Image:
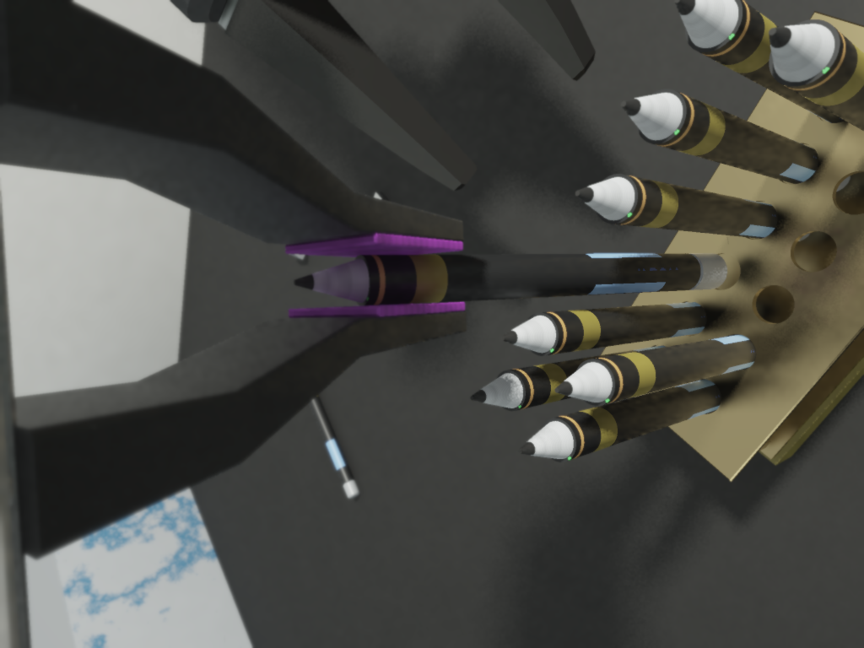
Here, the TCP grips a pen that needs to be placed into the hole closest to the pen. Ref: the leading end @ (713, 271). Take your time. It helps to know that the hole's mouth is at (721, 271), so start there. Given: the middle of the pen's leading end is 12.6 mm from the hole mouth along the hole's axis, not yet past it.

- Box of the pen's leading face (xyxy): [700, 256, 726, 285]
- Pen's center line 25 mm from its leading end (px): (651, 272)
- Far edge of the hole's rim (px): (702, 271)
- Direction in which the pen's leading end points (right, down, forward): [0.87, -0.06, 0.48]
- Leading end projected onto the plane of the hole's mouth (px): (731, 271)
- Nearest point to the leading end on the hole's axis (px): (702, 271)
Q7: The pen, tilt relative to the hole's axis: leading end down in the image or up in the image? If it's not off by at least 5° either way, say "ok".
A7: ok
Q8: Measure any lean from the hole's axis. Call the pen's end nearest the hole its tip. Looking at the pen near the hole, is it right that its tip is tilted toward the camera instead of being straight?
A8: Yes
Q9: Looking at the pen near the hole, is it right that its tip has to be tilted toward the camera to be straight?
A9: No
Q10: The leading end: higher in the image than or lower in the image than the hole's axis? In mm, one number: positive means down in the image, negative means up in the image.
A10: 0
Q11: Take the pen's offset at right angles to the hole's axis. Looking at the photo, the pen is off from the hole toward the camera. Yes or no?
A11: Yes
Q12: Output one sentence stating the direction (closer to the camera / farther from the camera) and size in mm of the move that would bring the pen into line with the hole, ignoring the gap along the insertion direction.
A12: Move it 3 mm farther from the camera.
